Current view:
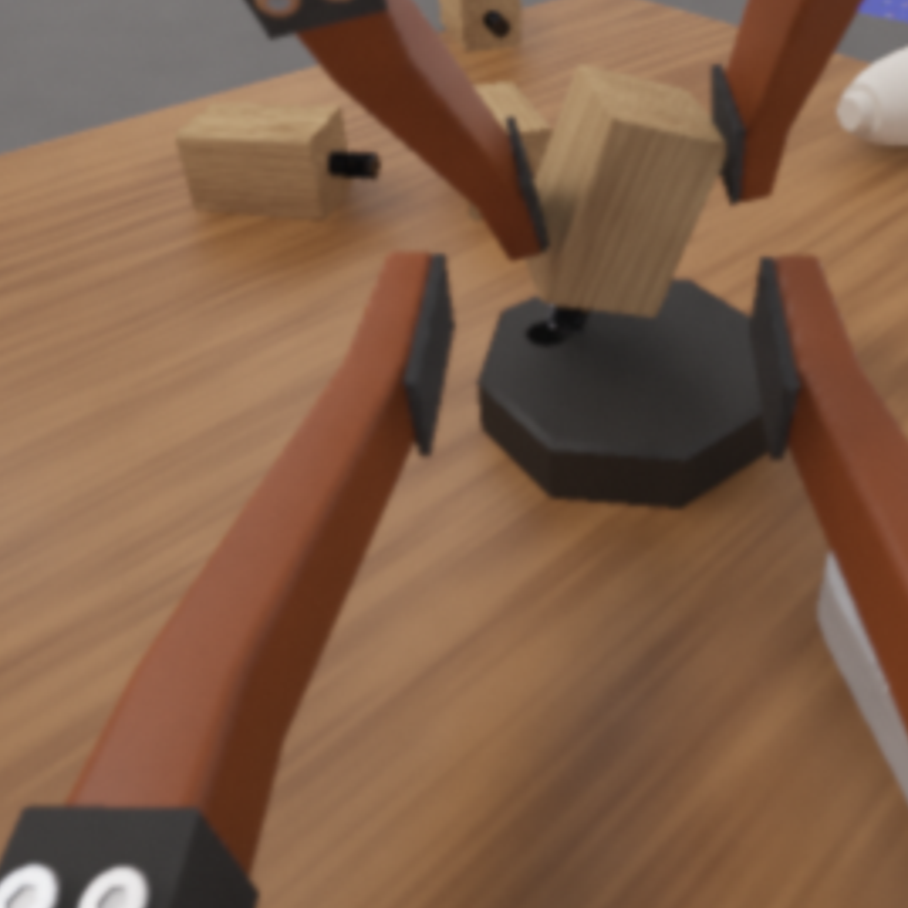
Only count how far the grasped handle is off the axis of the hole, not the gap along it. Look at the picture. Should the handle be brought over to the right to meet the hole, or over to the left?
left
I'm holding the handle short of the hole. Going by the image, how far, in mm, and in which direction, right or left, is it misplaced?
4.4 mm, right
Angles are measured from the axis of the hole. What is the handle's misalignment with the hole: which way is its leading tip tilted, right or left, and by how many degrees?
Left, 19.4 degrees
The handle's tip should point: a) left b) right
b
